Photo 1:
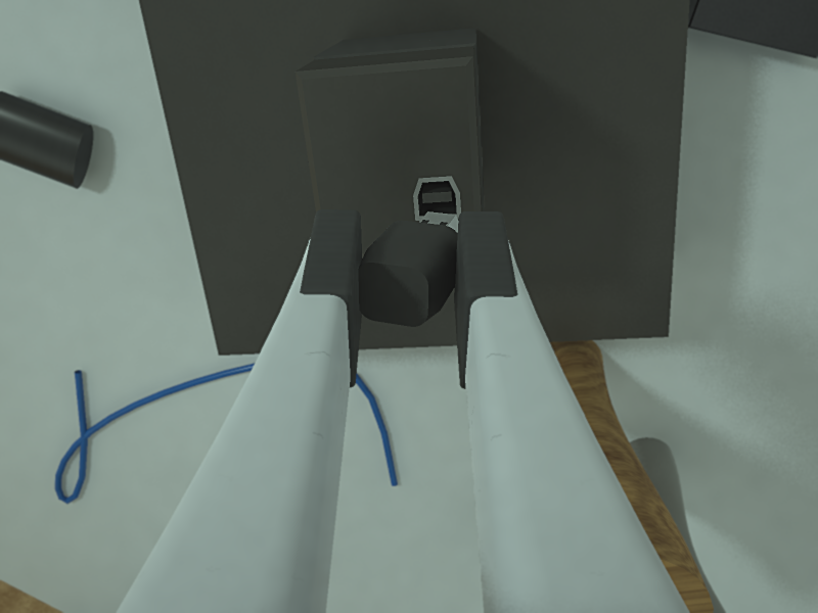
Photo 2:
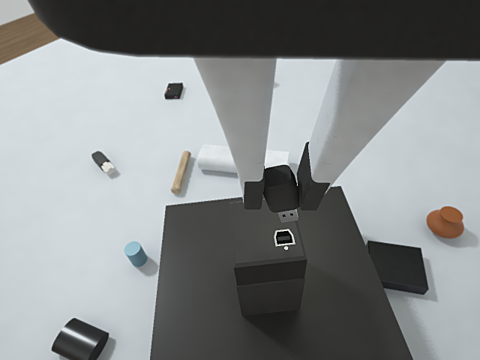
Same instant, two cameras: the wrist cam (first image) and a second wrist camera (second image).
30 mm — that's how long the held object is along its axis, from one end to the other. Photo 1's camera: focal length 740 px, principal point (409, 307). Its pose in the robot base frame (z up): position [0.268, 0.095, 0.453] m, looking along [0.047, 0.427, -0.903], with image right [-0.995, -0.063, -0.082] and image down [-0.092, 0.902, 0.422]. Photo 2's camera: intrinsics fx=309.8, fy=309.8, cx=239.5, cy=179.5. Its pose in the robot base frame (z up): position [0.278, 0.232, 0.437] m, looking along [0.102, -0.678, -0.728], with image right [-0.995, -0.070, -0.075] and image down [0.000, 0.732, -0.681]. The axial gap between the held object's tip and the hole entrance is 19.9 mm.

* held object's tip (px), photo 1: (441, 230)
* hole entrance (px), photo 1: (436, 198)
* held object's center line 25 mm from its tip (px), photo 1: (401, 283)
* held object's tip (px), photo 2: (289, 215)
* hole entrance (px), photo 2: (283, 237)
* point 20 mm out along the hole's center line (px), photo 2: (285, 214)
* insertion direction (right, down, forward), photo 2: [0.07, 0.68, 0.73]
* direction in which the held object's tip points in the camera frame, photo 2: [0.30, 0.63, 0.72]
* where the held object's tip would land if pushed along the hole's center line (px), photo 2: (287, 238)
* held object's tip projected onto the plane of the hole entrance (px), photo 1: (445, 200)
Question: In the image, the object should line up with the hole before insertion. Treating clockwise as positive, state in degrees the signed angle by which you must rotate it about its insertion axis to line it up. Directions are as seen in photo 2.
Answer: -6°
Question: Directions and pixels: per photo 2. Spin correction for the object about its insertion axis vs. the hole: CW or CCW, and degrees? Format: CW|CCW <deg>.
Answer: CCW 6
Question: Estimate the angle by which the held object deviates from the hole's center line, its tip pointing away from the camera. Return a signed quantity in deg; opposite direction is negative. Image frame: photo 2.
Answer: 4
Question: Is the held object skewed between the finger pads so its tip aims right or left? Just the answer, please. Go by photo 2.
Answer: right
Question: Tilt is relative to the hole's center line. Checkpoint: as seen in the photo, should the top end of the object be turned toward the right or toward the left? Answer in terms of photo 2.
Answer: right
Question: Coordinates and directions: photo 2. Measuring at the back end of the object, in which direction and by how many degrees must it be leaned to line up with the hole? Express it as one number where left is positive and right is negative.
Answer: -13°
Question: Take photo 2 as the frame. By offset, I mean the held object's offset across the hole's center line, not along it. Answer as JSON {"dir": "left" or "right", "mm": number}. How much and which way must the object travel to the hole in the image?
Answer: {"dir": "left", "mm": 2}
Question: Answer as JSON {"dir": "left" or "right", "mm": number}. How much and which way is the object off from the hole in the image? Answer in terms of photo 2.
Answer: {"dir": "right", "mm": 2}
